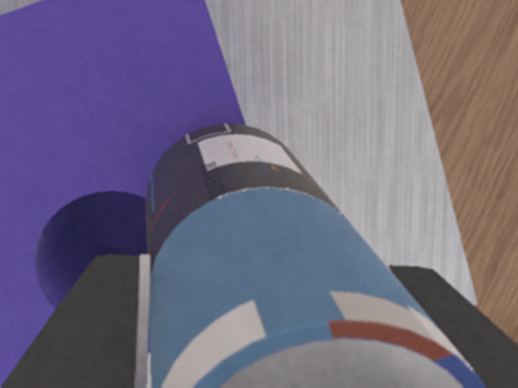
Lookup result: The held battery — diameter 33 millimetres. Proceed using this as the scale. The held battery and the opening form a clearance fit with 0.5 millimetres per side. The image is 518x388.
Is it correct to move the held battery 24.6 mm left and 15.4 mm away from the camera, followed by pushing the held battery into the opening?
Yes. It's already straight, so go ahead.

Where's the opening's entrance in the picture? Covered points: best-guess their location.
(112, 263)

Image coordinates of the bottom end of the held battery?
(226, 200)

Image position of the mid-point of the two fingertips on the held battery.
(261, 270)

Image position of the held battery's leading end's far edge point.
(227, 272)

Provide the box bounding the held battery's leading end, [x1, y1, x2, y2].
[145, 123, 305, 272]

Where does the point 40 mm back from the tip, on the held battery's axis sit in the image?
(274, 329)

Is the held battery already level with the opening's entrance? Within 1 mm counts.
no

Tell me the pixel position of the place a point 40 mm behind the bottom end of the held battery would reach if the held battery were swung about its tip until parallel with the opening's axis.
(266, 327)

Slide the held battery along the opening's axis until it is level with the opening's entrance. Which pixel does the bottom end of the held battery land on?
(223, 192)

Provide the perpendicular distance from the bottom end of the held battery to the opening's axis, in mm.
29.0 mm
